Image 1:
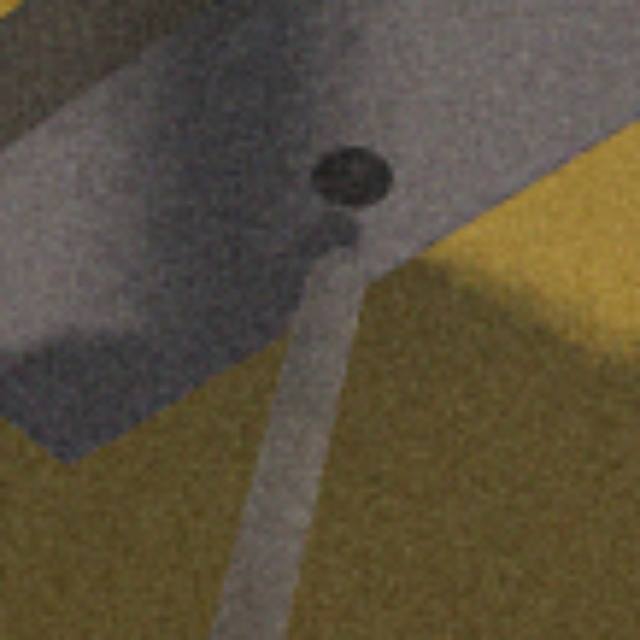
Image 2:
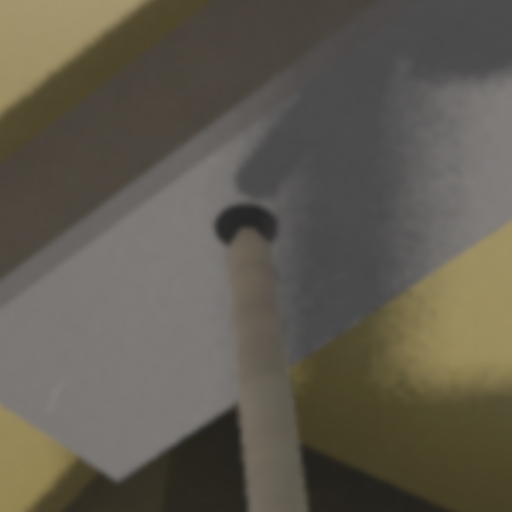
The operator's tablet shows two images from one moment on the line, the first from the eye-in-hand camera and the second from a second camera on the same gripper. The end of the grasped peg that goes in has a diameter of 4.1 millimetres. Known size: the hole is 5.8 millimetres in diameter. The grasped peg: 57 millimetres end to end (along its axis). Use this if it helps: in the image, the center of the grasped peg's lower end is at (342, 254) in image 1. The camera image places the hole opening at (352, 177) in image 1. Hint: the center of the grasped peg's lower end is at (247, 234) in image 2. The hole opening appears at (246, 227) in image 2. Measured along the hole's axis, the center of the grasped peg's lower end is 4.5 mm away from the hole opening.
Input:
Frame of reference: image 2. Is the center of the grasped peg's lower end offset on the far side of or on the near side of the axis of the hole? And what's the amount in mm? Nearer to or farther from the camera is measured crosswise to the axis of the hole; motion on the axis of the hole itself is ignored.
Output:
3.3 mm to the near side
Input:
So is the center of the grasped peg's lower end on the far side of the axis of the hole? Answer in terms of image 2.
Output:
no
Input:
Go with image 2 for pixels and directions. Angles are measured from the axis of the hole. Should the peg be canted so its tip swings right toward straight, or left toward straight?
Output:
Right
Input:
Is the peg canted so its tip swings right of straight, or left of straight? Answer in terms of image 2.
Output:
Left
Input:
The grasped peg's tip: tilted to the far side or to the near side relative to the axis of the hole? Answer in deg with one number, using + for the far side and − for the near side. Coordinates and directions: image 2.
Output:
-0.3
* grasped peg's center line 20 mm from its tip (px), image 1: (290, 465)
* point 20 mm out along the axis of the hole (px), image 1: (343, 383)
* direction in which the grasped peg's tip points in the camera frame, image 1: [0.15, -0.51, 0.84]
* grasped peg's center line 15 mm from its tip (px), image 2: (261, 366)
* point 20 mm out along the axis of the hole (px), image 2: (232, 398)
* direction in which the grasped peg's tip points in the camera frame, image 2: [-0.19, -0.56, 0.81]
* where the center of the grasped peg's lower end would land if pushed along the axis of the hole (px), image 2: (249, 199)
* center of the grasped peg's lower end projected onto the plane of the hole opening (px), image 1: (345, 212)
